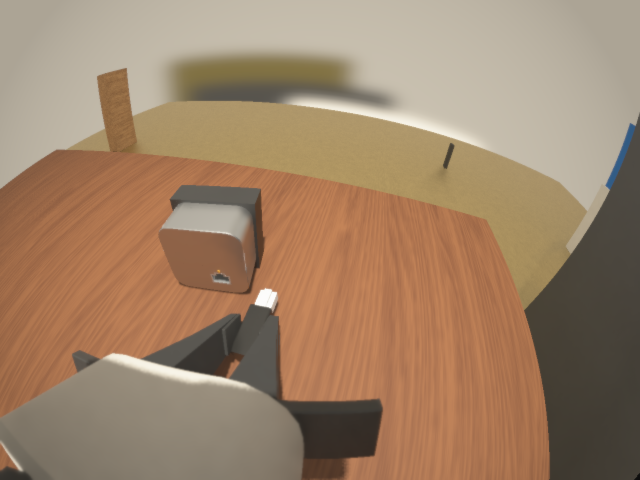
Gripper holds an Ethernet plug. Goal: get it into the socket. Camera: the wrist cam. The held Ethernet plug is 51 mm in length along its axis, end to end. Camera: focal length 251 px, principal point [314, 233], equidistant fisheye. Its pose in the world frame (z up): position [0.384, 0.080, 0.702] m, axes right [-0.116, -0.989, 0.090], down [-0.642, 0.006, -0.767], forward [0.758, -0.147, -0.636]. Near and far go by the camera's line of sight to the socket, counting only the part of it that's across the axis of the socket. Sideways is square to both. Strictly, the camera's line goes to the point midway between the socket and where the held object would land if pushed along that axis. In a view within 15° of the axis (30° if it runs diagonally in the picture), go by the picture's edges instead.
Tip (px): [269, 293]
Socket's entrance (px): [221, 279]
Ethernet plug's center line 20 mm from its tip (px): [260, 317]
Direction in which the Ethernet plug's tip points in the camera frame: [0.21, -0.61, 0.76]
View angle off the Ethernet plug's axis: 56.7°
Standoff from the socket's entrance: 5 mm
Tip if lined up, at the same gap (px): [219, 284]
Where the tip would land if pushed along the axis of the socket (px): [270, 288]
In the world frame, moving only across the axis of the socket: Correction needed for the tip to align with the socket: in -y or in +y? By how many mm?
36 mm +y
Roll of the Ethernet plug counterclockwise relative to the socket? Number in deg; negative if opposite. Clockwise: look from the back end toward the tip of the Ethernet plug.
+6.7
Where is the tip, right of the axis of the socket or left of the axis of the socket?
Right
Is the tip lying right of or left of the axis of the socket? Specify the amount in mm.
36 mm right
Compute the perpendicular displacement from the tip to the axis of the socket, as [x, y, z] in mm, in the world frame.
[4.9, 35.6, 4.5]
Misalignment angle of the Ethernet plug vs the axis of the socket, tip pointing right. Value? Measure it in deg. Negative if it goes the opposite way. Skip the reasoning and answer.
+10.5
